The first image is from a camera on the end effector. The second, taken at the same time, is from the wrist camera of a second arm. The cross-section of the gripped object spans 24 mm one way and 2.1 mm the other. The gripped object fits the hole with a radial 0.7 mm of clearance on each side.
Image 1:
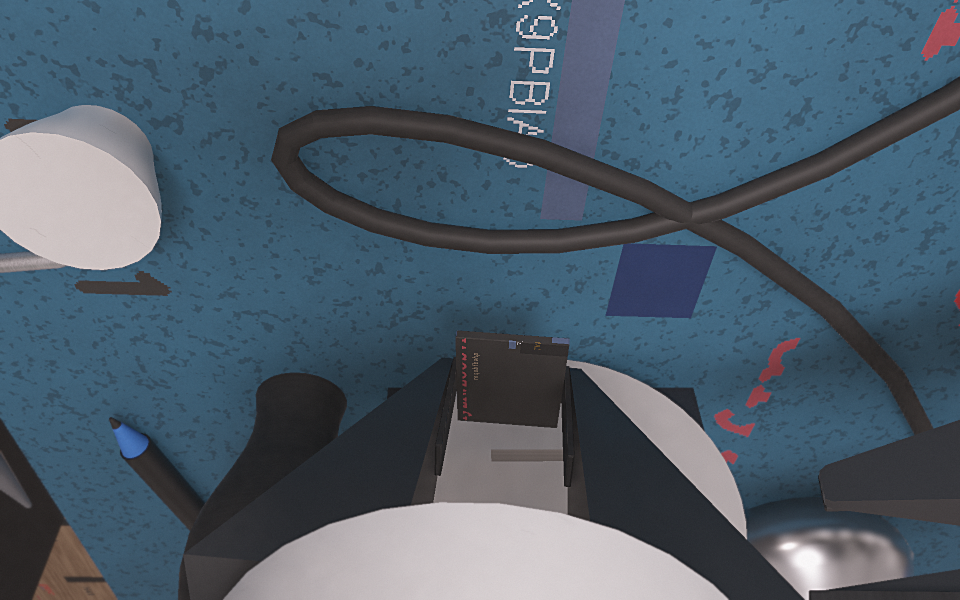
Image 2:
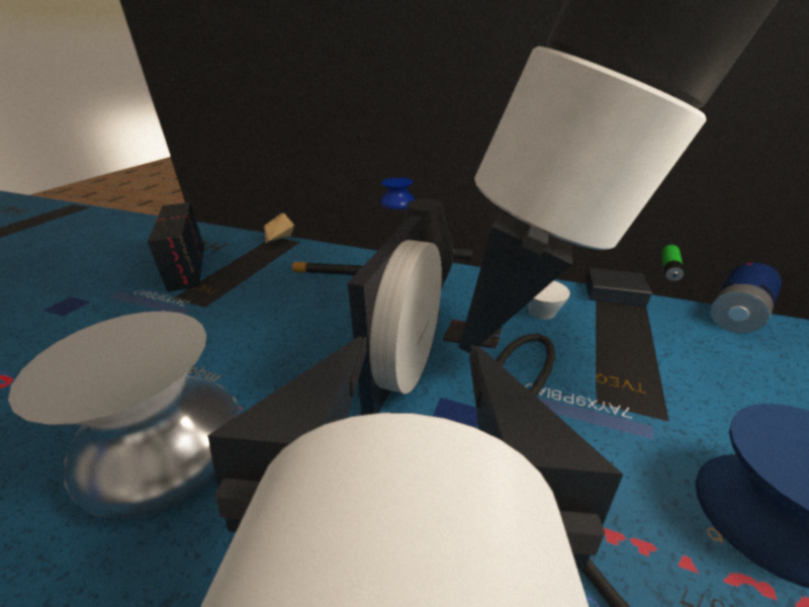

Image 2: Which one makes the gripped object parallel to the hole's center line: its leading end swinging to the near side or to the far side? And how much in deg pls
Near side, 1°
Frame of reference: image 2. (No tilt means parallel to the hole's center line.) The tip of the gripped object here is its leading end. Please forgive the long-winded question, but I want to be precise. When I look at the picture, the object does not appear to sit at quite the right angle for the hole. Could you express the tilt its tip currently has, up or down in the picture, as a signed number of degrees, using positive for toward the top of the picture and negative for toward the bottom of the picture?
-2°
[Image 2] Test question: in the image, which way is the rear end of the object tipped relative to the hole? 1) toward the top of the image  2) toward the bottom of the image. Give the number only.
1
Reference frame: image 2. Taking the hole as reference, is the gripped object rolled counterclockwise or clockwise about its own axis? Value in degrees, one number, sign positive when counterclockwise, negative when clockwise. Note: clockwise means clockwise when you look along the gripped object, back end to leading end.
-6
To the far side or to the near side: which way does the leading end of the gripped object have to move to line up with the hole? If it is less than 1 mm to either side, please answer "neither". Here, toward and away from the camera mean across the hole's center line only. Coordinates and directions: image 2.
Near side
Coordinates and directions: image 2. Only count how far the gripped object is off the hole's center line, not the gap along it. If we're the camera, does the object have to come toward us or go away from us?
toward us
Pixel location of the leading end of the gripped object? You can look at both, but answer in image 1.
(507, 421)
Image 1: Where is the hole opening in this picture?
(541, 455)
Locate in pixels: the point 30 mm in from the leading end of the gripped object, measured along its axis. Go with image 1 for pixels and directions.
(512, 343)
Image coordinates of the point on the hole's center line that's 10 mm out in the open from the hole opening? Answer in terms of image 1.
(544, 432)
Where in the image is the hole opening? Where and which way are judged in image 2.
(423, 332)
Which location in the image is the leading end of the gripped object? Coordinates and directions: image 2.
(447, 329)
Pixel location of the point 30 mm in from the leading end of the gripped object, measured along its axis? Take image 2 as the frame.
(496, 336)
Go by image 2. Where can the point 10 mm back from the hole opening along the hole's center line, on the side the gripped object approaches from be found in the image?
(439, 335)
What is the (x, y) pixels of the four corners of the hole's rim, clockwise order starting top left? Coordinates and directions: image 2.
(429, 319), (429, 323), (417, 347), (417, 342)
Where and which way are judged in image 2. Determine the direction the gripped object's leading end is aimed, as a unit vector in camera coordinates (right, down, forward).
[-0.95, -0.13, 0.30]
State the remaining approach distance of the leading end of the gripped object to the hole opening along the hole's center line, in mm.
13 mm
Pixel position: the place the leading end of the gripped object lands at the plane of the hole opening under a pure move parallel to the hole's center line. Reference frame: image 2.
(427, 325)
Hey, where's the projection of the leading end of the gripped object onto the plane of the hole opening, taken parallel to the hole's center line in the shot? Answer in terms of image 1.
(505, 451)
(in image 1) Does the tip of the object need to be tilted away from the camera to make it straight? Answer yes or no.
no
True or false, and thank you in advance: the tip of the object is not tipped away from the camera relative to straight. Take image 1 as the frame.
False
